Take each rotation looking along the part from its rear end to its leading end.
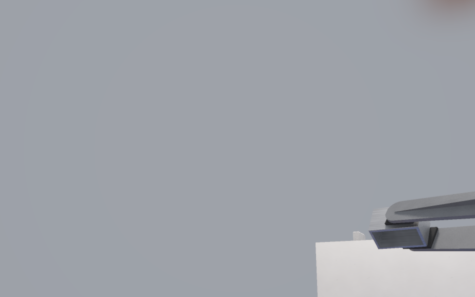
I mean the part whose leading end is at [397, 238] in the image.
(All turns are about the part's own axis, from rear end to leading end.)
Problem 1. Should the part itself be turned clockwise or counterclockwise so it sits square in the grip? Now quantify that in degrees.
clockwise, 10°
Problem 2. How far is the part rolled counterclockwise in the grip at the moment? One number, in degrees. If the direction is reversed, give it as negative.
+10
